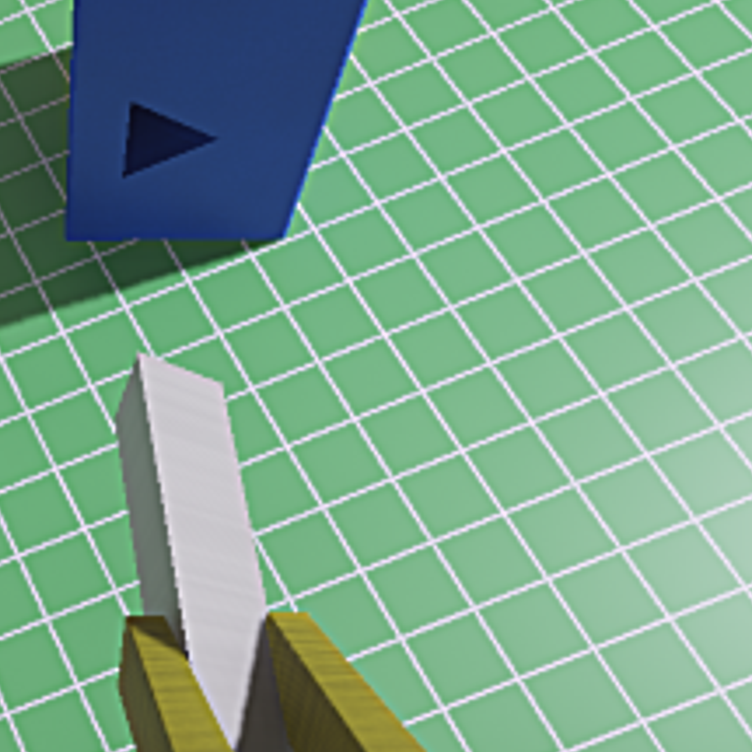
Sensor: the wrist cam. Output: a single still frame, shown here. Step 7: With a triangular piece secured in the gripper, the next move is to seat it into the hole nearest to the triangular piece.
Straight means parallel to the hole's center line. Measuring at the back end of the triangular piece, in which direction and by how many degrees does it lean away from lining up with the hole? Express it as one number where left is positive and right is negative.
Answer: -9°
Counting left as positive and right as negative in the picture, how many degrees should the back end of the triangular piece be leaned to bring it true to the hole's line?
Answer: 9°
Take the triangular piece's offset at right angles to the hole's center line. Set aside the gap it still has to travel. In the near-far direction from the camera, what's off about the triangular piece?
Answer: It's too near the camera.
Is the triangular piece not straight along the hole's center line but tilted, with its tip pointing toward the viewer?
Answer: No
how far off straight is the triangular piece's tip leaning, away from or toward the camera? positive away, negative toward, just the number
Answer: +4°
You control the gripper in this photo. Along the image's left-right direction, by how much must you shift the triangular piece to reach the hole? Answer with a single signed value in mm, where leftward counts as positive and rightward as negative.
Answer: +1.1 mm
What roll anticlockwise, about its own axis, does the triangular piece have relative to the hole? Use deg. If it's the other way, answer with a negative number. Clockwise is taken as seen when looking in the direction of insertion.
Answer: -8
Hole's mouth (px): [157, 140]
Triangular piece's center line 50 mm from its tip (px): [205, 663]
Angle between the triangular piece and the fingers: 37 deg
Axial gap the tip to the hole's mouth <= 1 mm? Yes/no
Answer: No
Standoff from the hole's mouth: 55.1 mm
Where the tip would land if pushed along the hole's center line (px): [163, 119]
